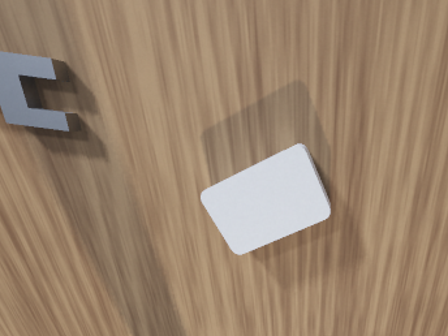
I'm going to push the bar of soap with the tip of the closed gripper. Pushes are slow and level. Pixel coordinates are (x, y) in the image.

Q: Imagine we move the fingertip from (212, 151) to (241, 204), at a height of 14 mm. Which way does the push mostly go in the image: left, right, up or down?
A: down

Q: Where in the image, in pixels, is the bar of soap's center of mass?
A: (268, 201)

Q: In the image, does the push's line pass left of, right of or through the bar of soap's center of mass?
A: Left of it

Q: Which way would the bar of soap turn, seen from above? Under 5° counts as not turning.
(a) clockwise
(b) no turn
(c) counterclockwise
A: c
